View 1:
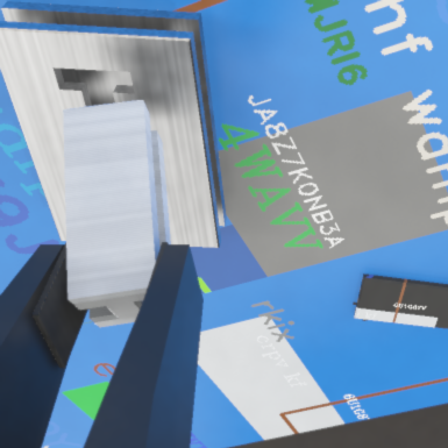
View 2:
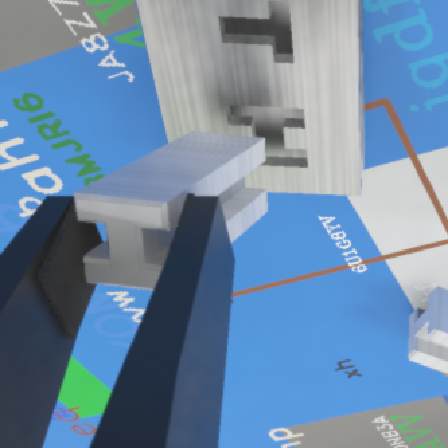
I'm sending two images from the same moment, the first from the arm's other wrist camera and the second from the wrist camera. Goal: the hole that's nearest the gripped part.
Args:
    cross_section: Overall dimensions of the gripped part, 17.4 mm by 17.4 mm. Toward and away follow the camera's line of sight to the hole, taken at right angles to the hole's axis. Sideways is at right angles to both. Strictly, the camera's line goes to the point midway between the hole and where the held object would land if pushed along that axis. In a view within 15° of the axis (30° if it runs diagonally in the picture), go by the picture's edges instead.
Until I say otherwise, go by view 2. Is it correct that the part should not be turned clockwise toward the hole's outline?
No
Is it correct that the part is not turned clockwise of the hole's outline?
Yes
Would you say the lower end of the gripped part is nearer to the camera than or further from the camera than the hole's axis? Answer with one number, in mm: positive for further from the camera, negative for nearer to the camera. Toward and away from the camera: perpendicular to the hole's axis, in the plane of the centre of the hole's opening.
3.4
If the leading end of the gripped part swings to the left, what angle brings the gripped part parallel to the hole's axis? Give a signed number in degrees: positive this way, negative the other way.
17.7
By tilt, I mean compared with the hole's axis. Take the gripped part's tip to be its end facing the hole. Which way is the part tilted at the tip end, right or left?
Right
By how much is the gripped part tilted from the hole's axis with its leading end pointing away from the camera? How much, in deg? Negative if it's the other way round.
19.3
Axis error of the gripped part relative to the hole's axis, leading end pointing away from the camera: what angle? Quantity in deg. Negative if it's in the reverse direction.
19.3
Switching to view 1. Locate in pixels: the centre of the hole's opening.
(100, 103)
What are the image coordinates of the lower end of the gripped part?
(115, 124)
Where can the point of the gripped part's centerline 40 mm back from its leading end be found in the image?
(124, 281)
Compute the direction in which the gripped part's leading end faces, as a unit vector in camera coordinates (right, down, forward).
[-0.18, -0.92, 0.35]
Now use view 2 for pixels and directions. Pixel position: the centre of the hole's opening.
(268, 137)
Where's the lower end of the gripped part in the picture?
(231, 170)
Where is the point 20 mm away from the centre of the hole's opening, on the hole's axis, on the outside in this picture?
(254, 193)
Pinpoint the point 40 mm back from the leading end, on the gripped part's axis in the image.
(141, 232)
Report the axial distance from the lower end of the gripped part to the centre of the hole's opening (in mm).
10.9 mm
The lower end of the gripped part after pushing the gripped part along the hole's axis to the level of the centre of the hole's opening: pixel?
(239, 140)
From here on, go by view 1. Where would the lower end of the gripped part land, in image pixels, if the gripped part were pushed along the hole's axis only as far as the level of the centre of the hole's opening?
(127, 99)
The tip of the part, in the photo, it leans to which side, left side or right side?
left
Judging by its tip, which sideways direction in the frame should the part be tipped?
Right
